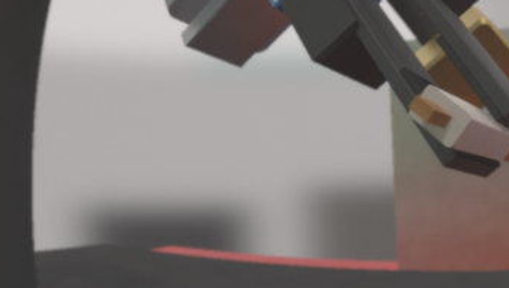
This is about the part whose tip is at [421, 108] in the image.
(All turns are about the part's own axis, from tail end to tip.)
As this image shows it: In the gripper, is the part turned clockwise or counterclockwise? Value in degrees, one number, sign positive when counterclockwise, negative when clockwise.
+15
